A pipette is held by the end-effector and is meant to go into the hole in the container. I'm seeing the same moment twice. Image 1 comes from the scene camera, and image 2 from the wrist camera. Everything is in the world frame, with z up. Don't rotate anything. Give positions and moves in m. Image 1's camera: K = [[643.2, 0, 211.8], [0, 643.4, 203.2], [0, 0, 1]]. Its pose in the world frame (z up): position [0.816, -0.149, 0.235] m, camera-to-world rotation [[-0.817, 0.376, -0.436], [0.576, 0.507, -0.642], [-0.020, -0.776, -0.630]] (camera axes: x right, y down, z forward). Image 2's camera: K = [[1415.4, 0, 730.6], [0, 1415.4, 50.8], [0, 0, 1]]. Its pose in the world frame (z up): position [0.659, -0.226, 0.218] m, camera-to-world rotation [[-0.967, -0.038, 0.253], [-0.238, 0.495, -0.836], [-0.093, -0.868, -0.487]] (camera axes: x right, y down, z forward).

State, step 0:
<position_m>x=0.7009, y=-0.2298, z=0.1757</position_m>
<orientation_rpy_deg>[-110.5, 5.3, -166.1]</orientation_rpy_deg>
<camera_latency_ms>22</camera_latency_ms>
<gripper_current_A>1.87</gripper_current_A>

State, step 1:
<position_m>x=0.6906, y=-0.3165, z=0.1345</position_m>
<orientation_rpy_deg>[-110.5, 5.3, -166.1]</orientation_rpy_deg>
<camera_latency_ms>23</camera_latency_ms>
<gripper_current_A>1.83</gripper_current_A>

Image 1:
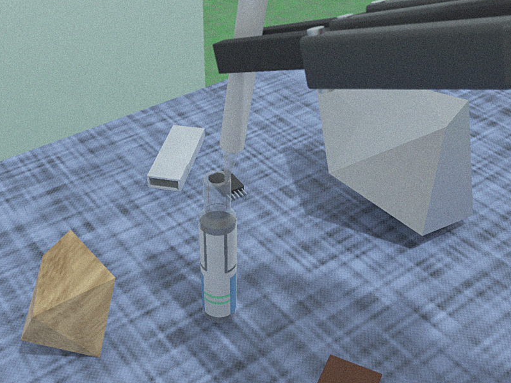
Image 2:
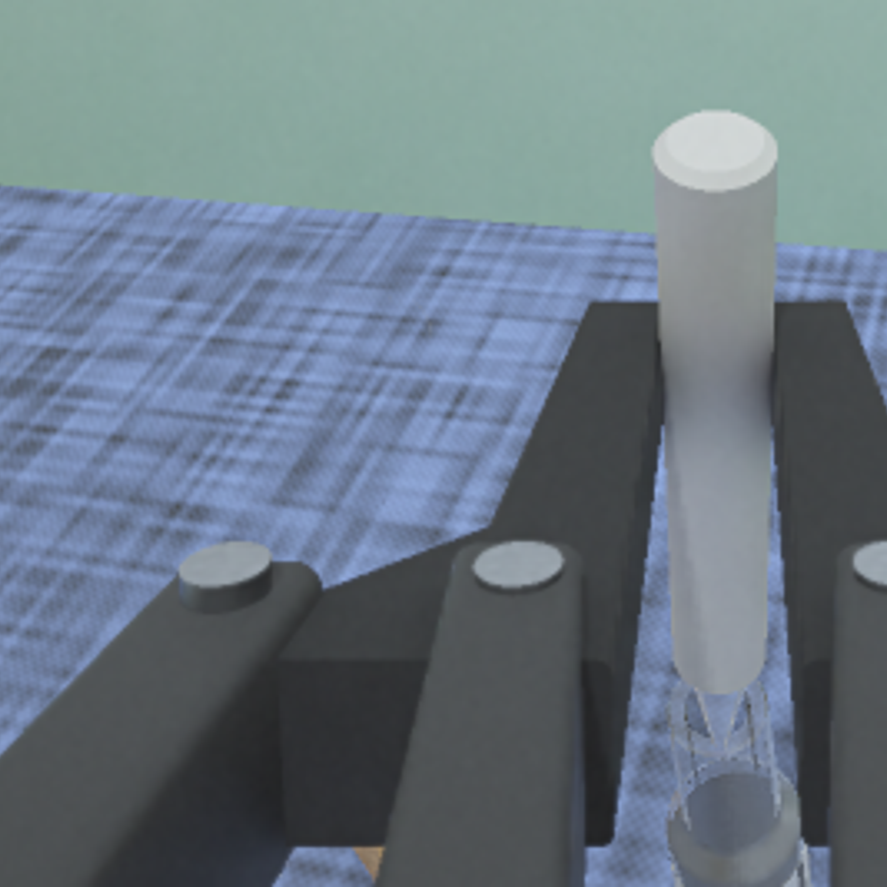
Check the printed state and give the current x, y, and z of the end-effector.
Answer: x=0.6906, y=-0.3165, z=0.1345
